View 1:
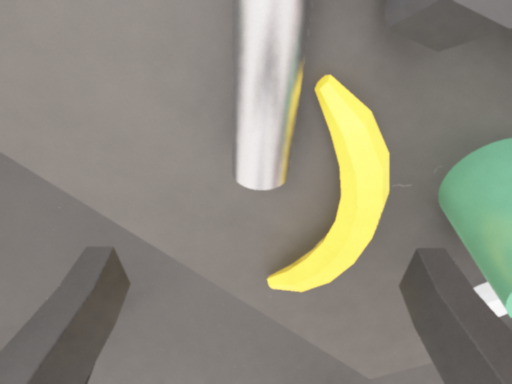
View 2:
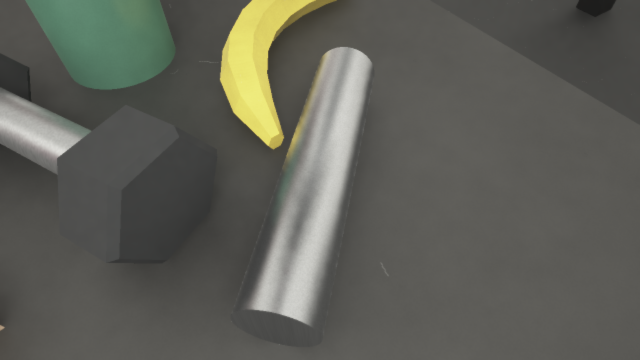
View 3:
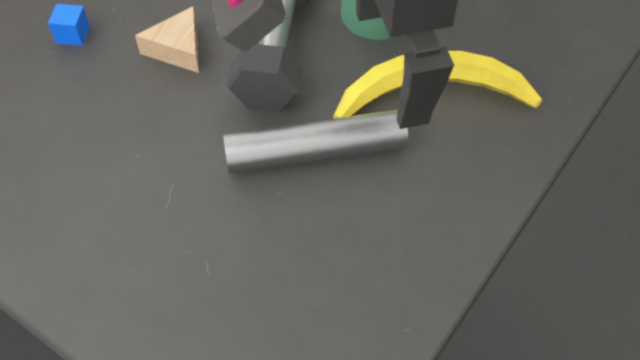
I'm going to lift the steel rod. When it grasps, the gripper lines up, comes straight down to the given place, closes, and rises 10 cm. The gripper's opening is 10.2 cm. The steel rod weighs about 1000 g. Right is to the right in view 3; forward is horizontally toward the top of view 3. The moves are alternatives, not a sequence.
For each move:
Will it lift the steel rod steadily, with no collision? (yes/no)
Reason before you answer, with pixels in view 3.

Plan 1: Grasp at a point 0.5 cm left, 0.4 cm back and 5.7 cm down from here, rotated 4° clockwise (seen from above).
Open fingertips: (367, 71) and (392, 167)
Their height above the table: 4.0 cm
Way in: clear.
Between the pads: nothing. They close 0.7 cm short of it.
Answer: no

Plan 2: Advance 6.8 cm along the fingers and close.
Open fingertips: (368, 76) and (402, 170)
Their height above the table: 2.9 cm
Way in: clear.
The fingers overlap it by 0.4 cm from their tips.
They meet a corner or a slope.
That's too steep for friction to hold.
Answer: no

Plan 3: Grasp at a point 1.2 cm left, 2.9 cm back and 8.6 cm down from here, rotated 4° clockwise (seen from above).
Open fingertips: (359, 115) and (383, 214)
Their height above the table: 1.1 cm
Way in: a finger hits the banana at (350, 105).
Answer: no

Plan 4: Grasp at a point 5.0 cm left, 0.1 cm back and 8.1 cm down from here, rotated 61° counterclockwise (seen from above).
Open fingertips: (266, 119) and (382, 145)
Their height above the table: 1.6 cm
Way in: a finger hits the steel rod at (387, 123).
Answer: no

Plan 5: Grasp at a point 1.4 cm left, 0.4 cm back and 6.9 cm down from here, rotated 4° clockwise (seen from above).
Open fingertips: (356, 80) and (380, 175)
Their height above the table: 2.8 cm
Way in: clear.
The fingers overlap it by 0.5 cm from their tips.
They meet a corner or a slope.
That's too steep for friction to hold.
Answer: no

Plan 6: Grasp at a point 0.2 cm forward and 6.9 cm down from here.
Open fingertips: (367, 76) and (402, 169)
Their height above the table: 2.8 cm
Way in: clear.
The fingers overlap it by 0.6 cm from their tips.
They meet a corner or a slope.
That's too steep for friction to hold.
Answer: no
